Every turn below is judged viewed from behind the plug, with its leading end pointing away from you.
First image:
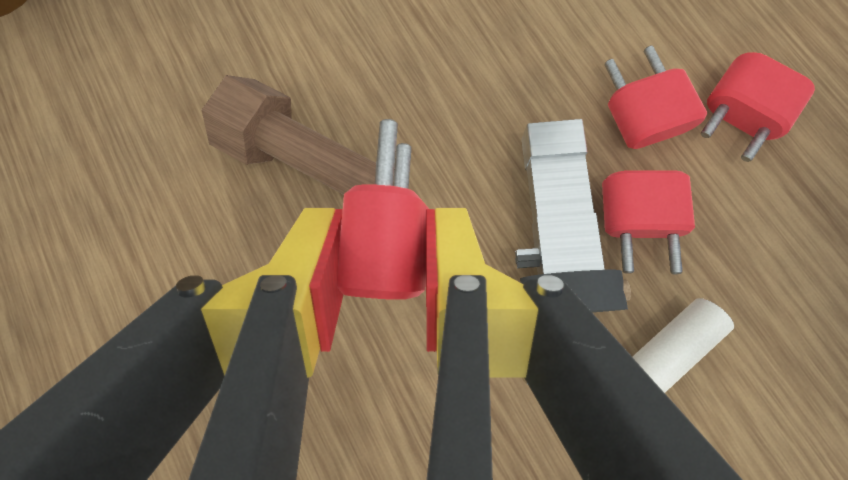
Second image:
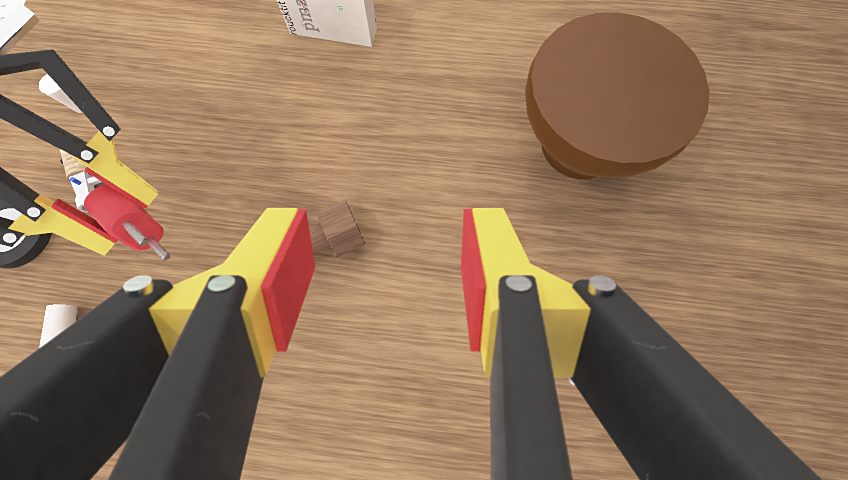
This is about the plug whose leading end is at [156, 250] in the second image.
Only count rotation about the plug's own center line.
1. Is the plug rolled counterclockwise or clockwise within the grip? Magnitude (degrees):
Counterclockwise, 8°
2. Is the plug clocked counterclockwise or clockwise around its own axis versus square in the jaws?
Counterclockwise
